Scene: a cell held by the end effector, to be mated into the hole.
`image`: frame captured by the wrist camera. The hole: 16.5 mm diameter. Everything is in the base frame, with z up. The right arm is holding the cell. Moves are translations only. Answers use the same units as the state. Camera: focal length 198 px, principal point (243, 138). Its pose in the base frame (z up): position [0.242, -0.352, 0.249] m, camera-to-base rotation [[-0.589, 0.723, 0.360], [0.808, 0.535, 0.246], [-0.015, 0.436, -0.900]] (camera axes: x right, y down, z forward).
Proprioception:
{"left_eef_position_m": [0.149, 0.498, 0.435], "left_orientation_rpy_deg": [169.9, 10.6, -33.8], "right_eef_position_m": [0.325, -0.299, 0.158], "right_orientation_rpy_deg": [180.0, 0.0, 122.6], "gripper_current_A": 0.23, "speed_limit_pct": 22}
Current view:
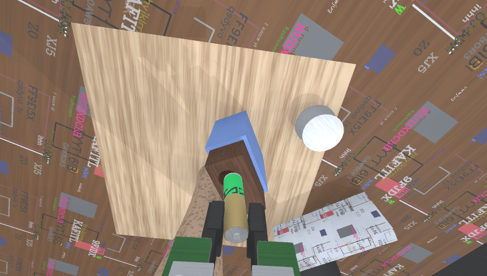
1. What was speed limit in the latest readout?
22%
